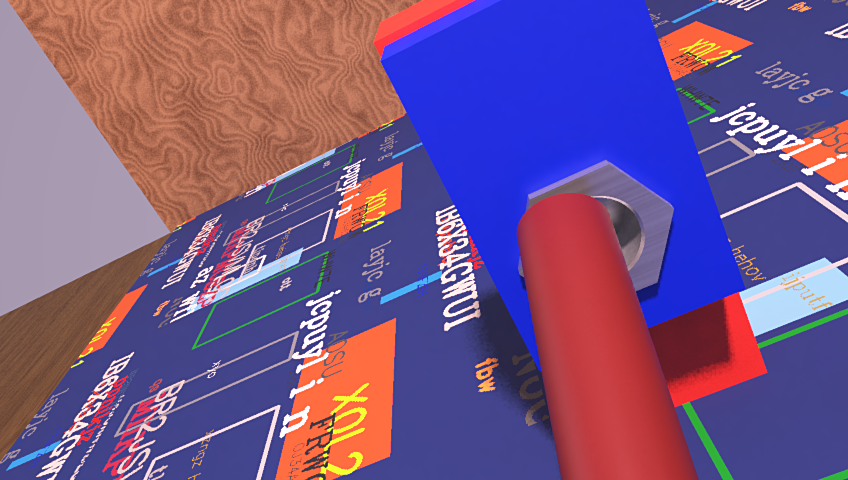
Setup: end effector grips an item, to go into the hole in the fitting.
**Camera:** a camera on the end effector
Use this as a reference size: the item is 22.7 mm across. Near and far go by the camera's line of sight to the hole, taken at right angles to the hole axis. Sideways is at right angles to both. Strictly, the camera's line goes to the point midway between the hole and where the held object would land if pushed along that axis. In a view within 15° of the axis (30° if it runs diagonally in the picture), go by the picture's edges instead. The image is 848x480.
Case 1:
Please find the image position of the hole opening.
[595, 242]

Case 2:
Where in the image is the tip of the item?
[563, 229]

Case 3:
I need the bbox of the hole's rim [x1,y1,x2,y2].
[548, 198, 642, 283]

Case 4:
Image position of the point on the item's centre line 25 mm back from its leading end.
[583, 306]

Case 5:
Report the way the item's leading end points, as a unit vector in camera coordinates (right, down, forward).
[-0.03, -0.67, 0.74]

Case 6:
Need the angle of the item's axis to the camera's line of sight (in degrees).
43.2

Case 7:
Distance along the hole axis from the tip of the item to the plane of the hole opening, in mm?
8.3 mm

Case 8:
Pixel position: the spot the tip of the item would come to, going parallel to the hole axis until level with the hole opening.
[557, 216]

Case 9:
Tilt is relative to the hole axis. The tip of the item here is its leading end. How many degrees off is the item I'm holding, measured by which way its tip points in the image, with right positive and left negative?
6.7°

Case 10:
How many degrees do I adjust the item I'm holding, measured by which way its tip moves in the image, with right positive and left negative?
-6.7°

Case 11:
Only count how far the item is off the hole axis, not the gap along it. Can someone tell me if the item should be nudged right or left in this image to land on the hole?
It should be nudged right.

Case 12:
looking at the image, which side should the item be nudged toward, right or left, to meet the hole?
right

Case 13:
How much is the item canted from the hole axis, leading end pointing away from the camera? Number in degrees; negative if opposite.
-16.4

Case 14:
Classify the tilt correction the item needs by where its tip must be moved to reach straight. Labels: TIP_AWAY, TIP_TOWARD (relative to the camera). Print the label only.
TIP_AWAY

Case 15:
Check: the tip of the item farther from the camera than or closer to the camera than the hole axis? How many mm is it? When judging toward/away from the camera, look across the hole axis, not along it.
11.0 mm closer

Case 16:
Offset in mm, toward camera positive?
11.0 mm
